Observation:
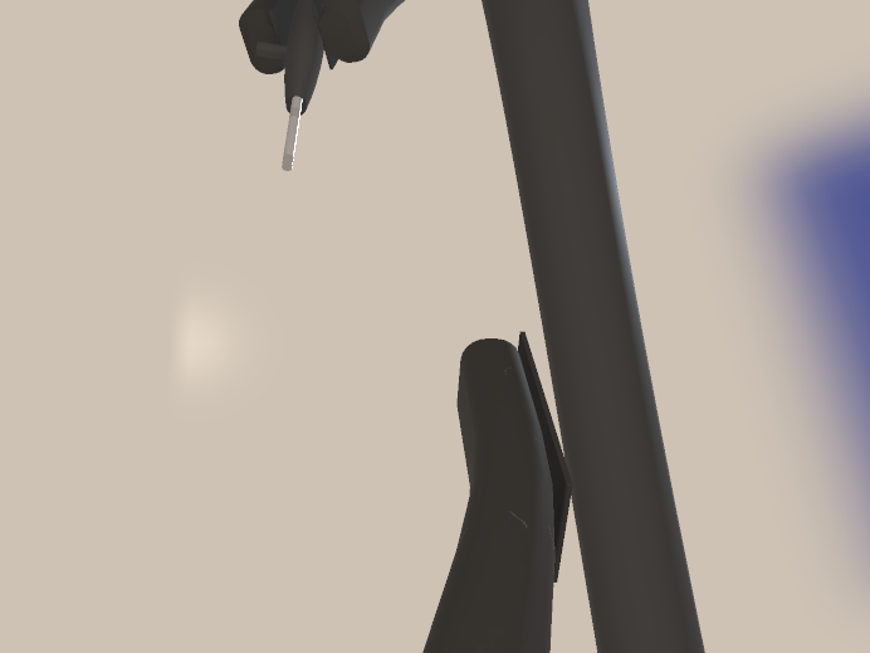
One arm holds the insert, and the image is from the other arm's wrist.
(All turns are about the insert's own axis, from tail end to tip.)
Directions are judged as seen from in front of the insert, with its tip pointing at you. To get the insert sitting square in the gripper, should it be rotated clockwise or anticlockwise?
Anticlockwise
